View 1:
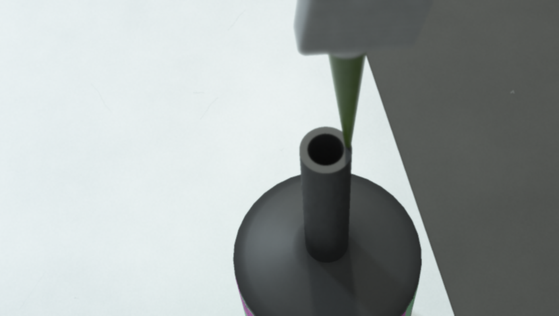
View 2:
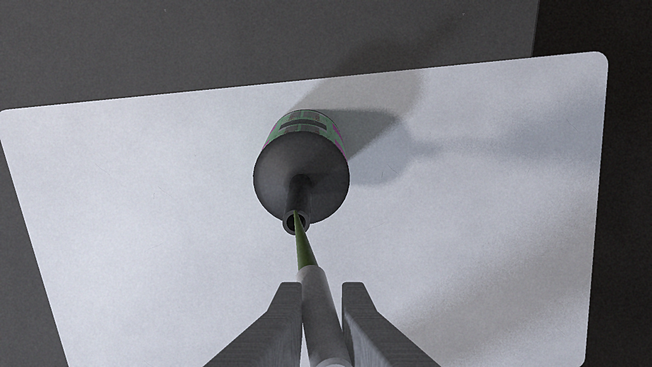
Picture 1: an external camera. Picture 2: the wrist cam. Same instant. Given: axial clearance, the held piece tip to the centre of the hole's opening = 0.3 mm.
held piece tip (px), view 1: [347, 144]
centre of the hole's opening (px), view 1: [325, 149]
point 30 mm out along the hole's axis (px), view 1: [324, 77]
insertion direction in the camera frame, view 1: [0.05, 0.46, 0.88]
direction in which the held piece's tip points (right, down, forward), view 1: [0.07, 0.33, 0.94]
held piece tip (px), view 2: [295, 211]
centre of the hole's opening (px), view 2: [296, 222]
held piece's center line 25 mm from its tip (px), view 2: [301, 237]
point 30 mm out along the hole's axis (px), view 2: [292, 253]
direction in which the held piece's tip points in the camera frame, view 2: [-0.14, -0.34, 0.93]
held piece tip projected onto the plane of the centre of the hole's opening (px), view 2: [295, 211]
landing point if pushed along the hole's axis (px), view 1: [347, 145]
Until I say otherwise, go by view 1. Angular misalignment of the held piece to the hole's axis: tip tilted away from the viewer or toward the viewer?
away
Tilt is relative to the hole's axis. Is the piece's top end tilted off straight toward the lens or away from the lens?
Toward the lens, 8 degrees.
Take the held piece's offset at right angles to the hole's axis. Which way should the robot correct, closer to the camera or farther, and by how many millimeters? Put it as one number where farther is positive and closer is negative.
-1 mm
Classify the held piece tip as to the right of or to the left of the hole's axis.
right
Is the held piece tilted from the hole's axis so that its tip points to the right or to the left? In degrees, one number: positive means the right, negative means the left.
1
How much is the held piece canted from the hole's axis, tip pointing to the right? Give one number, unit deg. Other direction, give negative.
1
